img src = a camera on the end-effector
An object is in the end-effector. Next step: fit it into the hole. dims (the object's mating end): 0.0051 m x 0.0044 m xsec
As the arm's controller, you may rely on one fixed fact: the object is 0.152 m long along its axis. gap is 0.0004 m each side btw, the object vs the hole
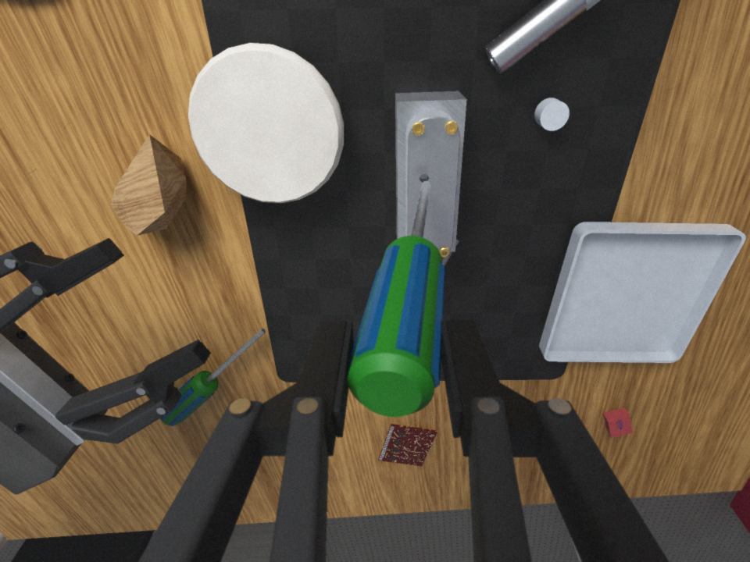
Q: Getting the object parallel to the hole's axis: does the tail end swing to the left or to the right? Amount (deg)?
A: right, 9°
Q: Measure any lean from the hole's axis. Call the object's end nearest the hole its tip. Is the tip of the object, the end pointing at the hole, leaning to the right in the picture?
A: Yes
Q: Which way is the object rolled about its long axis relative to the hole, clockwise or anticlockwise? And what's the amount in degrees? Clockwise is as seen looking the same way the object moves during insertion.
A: Unclear from this view: somewhere between 25° clockwise and 4° anticlockwise. I'd look again from closer, or from another side.
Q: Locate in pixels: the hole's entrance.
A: [424, 178]
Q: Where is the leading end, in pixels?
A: [426, 184]
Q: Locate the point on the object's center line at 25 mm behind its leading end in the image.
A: [423, 202]
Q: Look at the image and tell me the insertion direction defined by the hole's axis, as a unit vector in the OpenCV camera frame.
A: [0.00, -0.54, 0.84]
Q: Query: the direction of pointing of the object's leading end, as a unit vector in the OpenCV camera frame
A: [0.16, -0.54, 0.83]
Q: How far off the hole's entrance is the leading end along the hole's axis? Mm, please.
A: 13 mm
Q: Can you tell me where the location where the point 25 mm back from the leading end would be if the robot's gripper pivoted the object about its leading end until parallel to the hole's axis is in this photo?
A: [431, 202]
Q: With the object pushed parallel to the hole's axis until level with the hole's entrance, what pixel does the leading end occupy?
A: [424, 176]
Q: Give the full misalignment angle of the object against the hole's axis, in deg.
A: 9°
